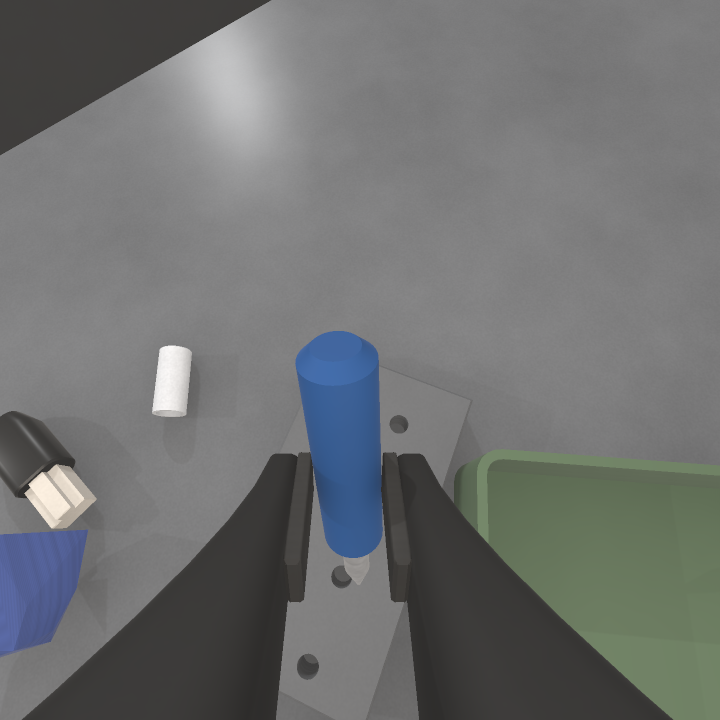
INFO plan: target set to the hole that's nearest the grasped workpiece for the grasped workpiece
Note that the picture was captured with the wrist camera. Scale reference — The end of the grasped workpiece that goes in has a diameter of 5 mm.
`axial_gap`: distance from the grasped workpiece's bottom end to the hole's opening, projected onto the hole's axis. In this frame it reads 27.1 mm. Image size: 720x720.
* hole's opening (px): (341, 576)
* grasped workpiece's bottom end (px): (358, 583)
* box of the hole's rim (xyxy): [331, 565, 352, 588]
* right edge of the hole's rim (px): (352, 576)
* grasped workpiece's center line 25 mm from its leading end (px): (352, 514)
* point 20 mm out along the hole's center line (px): (337, 588)
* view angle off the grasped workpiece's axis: 26 deg
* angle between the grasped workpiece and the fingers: 82 deg
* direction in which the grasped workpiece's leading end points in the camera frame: [0.06, 0.79, 0.61]
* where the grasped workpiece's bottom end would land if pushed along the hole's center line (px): (359, 568)
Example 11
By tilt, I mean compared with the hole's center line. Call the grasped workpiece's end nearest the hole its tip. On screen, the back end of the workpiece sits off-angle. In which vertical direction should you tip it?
Down
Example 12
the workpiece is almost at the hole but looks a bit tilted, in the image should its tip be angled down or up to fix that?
its tip should be angled up.
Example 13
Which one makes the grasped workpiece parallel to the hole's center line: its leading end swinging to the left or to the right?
left
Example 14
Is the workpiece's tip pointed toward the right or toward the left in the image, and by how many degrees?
Toward the right, 2°
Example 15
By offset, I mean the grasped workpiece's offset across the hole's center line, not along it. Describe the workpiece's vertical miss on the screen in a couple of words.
Too far up
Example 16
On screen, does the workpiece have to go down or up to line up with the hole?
Down
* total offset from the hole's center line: 5.3 mm
